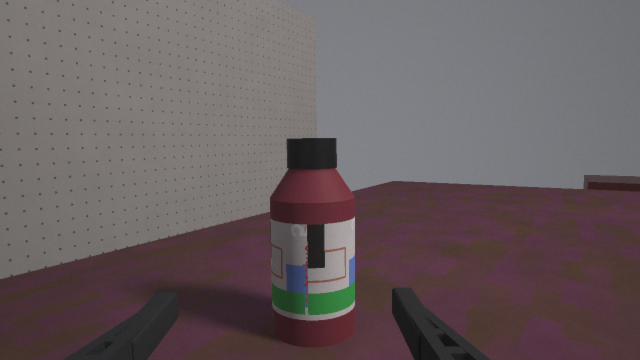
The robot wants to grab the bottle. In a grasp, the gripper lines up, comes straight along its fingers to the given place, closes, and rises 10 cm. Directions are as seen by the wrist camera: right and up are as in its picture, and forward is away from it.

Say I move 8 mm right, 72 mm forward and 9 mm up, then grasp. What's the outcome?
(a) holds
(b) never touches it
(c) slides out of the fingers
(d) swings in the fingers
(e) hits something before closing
a
